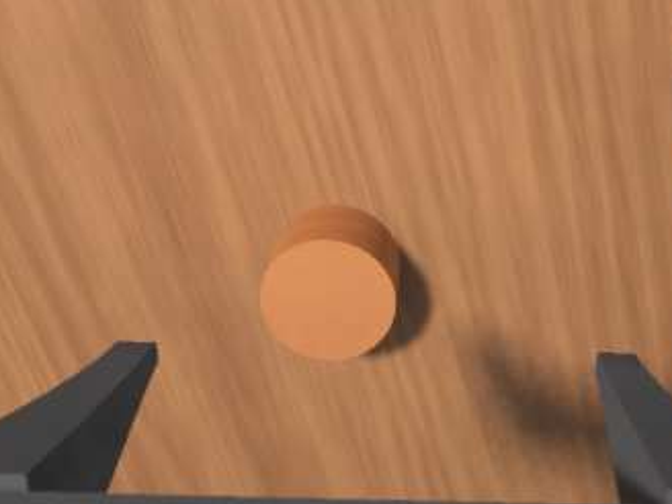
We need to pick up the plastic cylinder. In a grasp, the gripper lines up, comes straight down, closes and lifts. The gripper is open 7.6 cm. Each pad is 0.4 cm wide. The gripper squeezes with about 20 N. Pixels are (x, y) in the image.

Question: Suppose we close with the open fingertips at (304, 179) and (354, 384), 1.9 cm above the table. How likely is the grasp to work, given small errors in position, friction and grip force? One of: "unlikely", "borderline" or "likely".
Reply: likely
